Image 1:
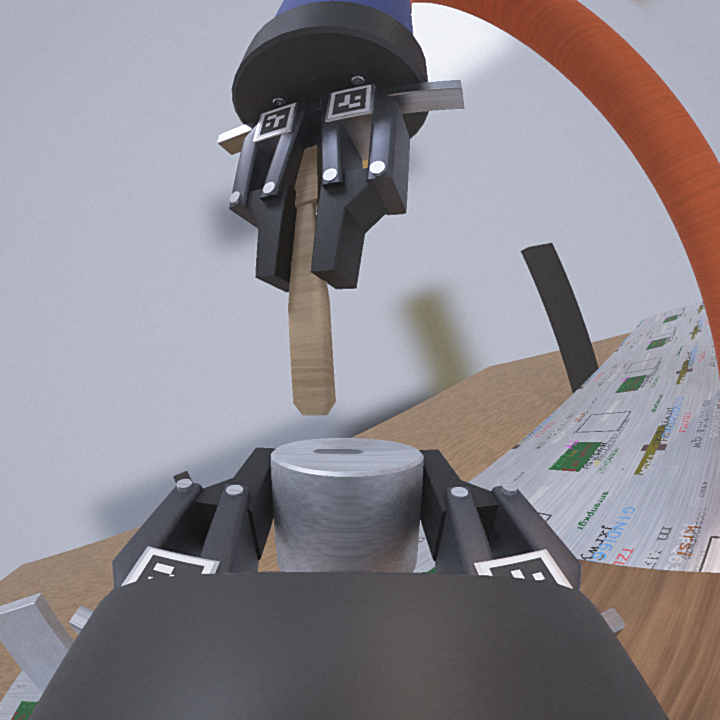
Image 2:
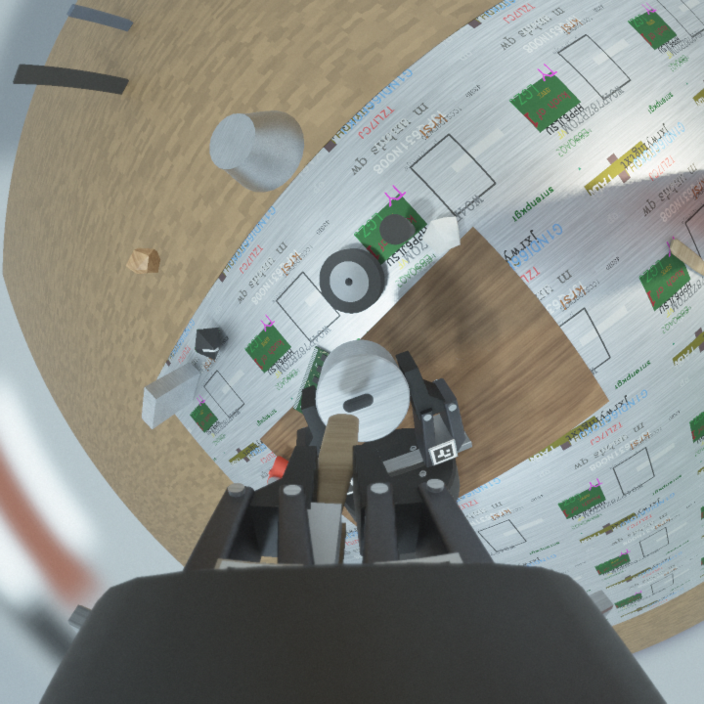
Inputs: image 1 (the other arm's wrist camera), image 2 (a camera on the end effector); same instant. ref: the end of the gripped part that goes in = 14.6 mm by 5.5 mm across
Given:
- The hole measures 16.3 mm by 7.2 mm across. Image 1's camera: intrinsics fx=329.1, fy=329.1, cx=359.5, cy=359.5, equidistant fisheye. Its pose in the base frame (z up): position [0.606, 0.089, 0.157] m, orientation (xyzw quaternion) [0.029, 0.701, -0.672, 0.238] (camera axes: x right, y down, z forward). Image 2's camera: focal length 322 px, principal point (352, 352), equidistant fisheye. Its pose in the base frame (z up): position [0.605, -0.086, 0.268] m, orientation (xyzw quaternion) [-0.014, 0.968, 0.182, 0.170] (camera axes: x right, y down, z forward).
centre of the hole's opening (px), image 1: (338, 451)
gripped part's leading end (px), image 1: (315, 414)
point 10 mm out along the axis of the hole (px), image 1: (338, 420)
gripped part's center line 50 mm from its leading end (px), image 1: (307, 261)
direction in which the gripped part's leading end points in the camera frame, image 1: [0.06, 1.00, -0.03]
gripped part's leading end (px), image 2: (344, 416)
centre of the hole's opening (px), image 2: (358, 403)
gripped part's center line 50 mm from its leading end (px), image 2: (334, 481)
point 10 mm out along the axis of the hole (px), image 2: (359, 410)
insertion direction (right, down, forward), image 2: [-0.02, -0.22, 0.98]
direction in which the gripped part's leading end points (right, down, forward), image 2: [0.05, -0.25, 0.97]
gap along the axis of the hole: 12 mm
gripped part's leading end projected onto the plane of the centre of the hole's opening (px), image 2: (344, 407)
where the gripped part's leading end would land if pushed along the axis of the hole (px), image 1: (315, 450)

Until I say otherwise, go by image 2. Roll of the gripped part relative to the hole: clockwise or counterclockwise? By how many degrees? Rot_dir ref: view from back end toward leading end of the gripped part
clockwise, 21°

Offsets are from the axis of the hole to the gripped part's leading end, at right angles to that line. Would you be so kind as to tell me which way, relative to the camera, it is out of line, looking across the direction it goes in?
Away from the camera

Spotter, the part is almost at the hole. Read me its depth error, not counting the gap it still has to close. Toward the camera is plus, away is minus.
-2 mm

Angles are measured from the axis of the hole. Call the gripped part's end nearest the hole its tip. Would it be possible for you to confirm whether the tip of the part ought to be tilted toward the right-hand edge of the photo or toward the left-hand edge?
It ought to be tilted toward the left-hand edge.

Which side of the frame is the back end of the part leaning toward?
Left

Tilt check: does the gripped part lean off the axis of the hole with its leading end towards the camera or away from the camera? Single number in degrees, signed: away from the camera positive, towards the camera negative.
-2

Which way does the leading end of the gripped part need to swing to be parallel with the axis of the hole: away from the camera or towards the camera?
away

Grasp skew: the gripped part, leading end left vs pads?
no

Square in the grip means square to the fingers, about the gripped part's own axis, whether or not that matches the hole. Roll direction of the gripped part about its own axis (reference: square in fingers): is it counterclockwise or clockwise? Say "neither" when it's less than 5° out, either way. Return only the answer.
neither

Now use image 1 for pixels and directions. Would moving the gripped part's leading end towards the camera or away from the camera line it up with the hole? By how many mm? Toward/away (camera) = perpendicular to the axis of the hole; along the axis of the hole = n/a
towards, 1 mm
